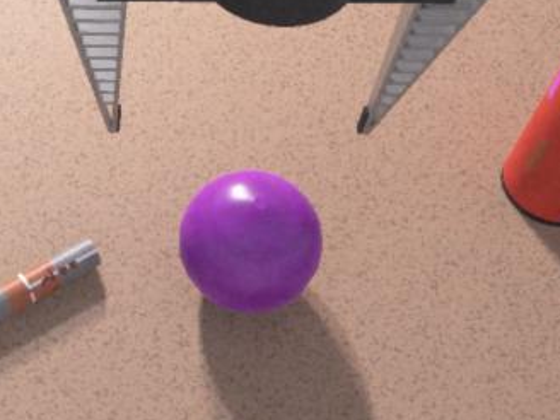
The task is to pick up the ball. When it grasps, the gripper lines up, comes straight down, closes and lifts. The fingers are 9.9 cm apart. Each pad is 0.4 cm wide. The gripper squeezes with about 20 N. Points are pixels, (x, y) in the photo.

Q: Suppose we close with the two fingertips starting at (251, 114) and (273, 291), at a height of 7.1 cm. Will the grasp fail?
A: Yes.
